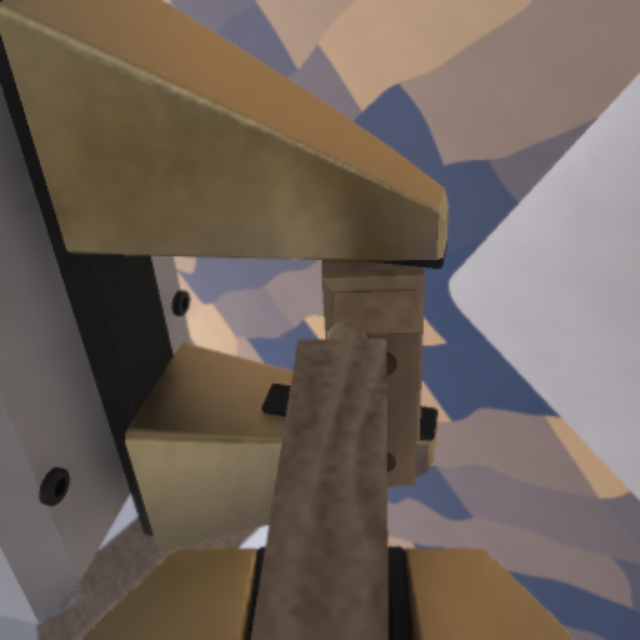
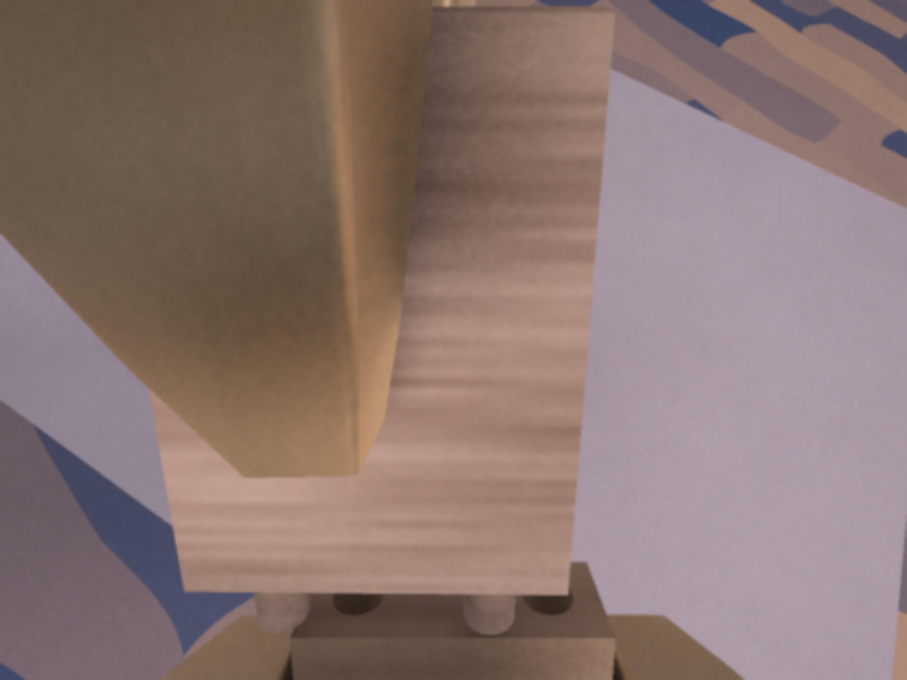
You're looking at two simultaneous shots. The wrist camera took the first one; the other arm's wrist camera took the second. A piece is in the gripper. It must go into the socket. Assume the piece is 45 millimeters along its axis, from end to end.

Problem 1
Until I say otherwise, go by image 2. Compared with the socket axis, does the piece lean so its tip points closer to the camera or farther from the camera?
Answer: farther
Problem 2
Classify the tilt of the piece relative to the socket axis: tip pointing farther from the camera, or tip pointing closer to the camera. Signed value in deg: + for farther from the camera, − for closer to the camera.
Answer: 3.1
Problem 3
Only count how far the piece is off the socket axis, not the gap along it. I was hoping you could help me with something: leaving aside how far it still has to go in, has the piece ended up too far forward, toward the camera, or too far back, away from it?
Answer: forward
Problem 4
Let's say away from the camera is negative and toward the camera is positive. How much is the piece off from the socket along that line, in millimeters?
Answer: +3.0 mm
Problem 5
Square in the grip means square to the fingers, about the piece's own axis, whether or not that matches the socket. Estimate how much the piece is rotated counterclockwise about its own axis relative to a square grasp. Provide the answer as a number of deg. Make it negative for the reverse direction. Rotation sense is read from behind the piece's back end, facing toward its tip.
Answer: 2.6
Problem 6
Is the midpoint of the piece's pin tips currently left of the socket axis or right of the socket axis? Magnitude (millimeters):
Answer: left, 5.9 mm
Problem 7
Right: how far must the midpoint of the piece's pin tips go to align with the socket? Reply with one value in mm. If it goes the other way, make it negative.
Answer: 5.9
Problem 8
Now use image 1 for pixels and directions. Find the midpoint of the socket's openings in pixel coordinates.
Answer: (377, 416)
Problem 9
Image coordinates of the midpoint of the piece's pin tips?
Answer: (348, 389)
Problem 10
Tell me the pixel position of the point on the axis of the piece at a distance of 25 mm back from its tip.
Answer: (335, 615)
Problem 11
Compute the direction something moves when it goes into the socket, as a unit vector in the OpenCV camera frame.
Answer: [-0.02, -0.51, 0.86]
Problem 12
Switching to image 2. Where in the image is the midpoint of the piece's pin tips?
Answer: (386, 617)
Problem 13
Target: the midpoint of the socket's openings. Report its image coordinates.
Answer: (452, 596)
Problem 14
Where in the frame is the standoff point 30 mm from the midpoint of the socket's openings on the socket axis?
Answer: (452, 267)
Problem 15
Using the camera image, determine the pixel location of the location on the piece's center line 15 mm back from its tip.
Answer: (379, 461)
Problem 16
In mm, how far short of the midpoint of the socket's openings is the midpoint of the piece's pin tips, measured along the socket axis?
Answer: 0.7 mm
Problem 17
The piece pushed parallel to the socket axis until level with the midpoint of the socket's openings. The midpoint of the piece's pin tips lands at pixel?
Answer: (386, 624)
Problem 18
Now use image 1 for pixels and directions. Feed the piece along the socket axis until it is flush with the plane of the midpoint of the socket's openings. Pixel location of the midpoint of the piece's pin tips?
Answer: (348, 384)
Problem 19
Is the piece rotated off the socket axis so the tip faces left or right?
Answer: right
